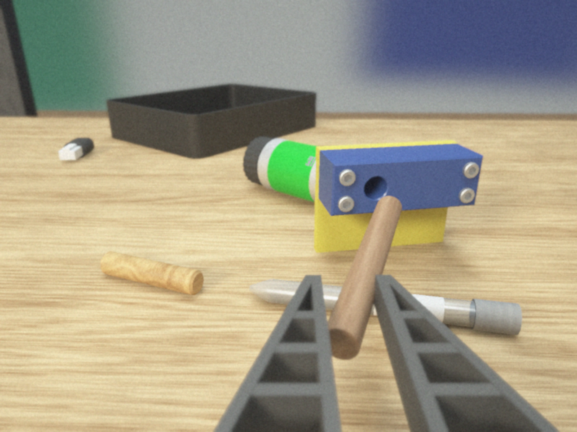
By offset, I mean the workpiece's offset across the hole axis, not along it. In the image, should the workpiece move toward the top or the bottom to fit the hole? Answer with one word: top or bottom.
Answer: bottom

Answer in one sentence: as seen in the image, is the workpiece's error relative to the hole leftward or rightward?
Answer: Its error is leftward.

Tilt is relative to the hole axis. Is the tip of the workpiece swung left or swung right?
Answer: It's swung right.

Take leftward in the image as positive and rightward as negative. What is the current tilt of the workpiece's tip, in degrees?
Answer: -30°

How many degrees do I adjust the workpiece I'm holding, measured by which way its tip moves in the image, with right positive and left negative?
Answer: -30°

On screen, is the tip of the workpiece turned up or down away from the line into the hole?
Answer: up

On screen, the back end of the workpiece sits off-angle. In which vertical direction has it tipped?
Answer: Down
